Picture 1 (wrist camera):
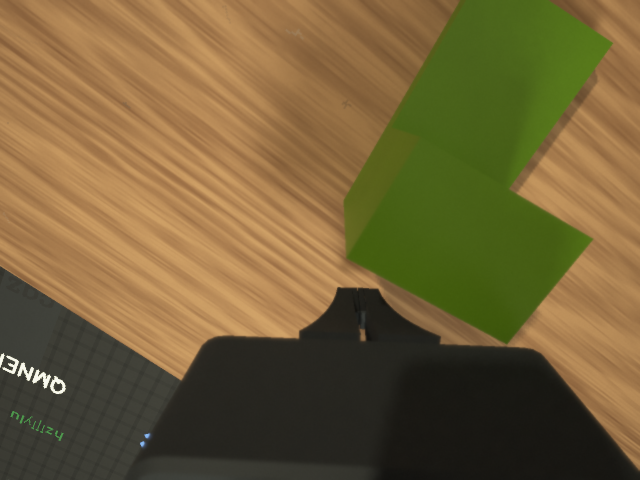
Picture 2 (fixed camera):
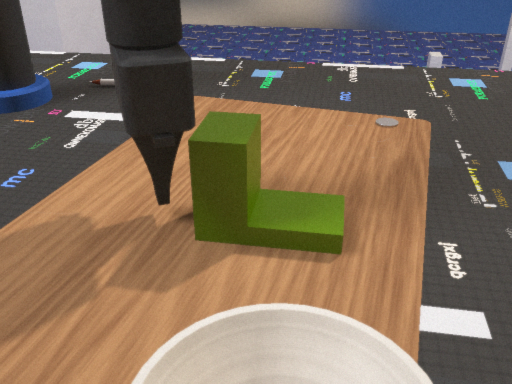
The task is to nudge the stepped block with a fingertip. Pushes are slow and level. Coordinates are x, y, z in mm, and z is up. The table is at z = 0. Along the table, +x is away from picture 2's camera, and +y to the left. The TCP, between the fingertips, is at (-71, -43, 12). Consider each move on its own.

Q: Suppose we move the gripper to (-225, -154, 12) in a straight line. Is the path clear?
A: No.

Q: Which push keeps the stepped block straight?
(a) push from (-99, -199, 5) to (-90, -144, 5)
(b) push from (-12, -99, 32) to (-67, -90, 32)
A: (a)

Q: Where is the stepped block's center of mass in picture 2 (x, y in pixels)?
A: (246, 187)

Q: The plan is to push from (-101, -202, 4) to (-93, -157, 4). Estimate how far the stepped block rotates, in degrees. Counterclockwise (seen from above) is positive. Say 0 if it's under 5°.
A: 0

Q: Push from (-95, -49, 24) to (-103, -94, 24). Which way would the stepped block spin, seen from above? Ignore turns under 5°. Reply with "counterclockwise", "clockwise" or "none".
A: counterclockwise

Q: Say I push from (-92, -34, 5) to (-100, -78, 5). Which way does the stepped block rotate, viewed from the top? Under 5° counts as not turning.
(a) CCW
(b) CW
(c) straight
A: a
